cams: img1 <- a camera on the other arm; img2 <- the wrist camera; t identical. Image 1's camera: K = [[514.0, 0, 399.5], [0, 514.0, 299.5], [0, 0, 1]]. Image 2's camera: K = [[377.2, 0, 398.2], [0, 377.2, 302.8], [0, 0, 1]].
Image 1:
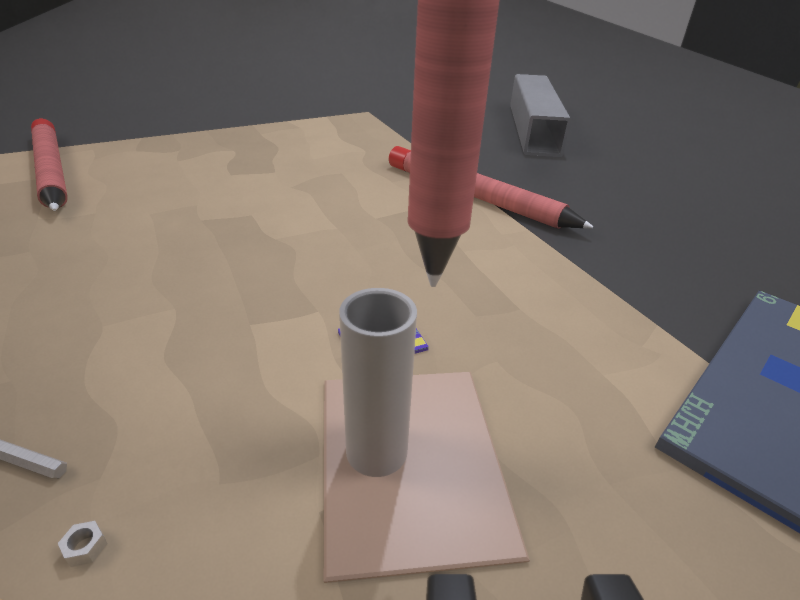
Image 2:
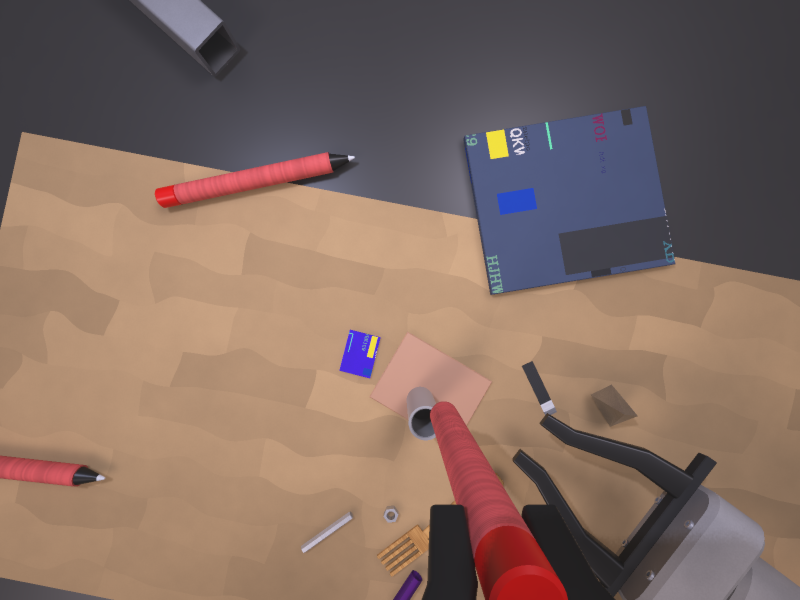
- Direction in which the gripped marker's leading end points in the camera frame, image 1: [-0.03, 0.80, 0.60]
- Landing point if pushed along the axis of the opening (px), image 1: [431, 309]
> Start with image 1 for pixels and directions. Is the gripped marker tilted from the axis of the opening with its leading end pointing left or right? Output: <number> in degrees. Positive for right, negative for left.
0
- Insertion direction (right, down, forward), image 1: [-0.03, 0.80, 0.60]
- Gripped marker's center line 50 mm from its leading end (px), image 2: [452, 434]
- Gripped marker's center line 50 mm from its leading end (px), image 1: [451, 78]
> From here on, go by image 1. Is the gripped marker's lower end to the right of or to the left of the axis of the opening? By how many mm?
Right, 13.9 mm
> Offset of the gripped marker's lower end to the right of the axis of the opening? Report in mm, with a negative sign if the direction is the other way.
13.9
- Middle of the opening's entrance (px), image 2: [425, 423]
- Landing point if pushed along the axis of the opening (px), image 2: [438, 403]
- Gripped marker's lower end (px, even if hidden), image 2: [440, 406]
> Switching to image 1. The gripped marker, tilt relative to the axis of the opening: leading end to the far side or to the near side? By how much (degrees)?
0°
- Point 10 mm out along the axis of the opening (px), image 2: [426, 428]
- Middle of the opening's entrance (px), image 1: [378, 310]
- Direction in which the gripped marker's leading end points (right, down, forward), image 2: [0.00, 0.03, 1.00]
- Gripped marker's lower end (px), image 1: [433, 285]
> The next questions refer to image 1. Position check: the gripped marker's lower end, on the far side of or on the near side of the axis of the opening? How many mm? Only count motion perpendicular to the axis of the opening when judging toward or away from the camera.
Far side, 1.3 mm
